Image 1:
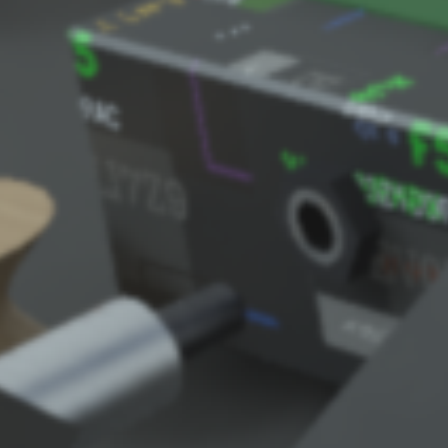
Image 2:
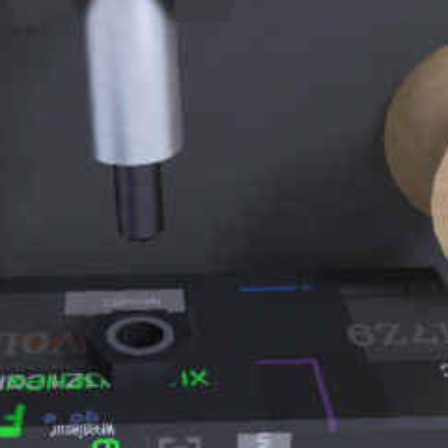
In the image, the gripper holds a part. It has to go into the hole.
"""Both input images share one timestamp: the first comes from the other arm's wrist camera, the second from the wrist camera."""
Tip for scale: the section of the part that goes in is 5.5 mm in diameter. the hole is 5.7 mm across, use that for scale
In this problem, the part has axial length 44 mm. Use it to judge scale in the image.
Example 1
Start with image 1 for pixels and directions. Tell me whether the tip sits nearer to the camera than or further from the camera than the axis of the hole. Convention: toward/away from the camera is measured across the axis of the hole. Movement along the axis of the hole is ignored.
further
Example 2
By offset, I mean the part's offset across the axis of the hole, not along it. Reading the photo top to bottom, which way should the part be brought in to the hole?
Toward the top
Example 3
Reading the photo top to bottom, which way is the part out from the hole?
Toward the bottom
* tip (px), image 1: [232, 305]
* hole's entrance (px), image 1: [315, 226]
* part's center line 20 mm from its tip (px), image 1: [62, 393]
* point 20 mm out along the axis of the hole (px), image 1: [147, 307]
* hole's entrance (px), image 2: [140, 334]
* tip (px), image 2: [141, 233]
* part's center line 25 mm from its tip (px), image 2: [127, 28]
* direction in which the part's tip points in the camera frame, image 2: [0.07, 0.98, 0.21]
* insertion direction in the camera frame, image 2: [0.02, 0.98, 0.21]
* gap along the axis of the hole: 10.6 mm
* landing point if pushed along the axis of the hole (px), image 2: [143, 315]
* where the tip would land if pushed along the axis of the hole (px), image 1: [318, 263]
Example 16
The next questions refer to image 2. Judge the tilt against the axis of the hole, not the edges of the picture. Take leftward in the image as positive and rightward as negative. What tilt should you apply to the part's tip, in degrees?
2.5°
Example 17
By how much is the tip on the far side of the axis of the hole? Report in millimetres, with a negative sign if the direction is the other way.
+4.1
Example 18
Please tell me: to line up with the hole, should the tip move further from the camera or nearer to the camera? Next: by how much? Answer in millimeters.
nearer, 4.1 mm
